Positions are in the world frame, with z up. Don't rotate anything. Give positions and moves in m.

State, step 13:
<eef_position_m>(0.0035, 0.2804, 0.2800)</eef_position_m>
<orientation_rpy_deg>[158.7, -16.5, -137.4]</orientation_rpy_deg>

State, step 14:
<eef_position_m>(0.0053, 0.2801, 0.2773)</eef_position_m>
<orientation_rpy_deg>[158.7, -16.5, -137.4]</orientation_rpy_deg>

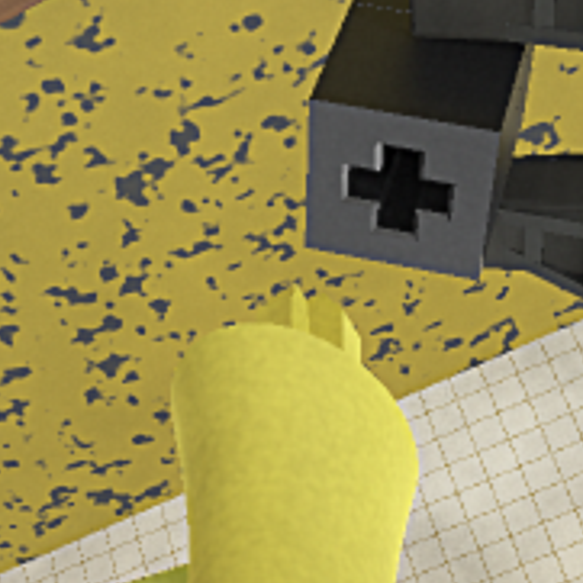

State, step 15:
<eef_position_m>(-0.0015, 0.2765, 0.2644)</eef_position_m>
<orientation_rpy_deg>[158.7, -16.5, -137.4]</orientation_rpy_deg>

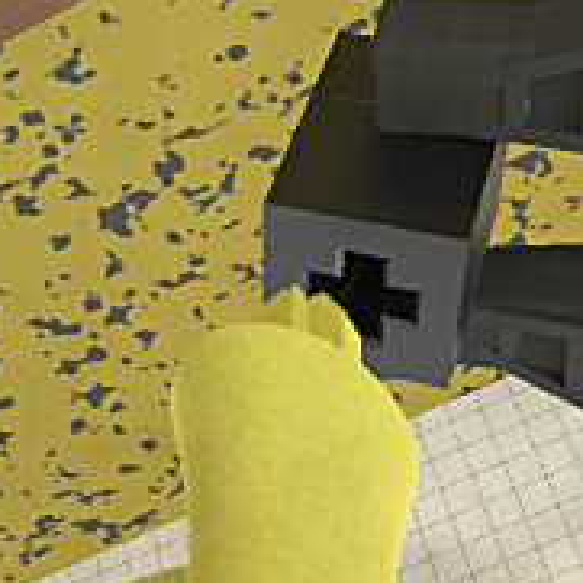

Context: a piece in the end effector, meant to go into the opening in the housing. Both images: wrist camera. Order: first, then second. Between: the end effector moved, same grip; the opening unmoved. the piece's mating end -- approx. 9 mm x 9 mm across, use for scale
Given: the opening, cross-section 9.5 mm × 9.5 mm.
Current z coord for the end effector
0.2644
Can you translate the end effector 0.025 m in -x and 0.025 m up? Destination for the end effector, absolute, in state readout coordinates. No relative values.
(-0.0265, 0.2765, 0.2894)
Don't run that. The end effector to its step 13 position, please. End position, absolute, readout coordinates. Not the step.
(0.0035, 0.2804, 0.2800)
